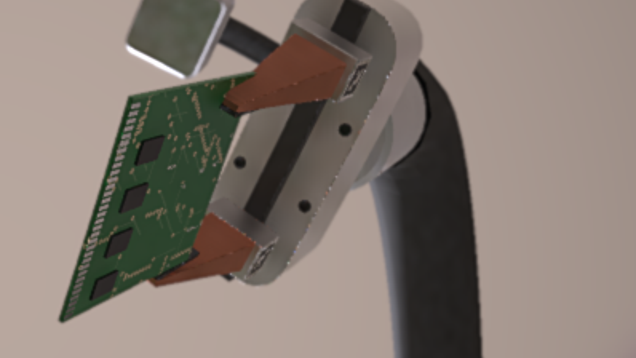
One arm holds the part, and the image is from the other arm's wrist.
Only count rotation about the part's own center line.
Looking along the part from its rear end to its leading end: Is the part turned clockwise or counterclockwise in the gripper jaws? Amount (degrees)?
clockwise, 5.0°
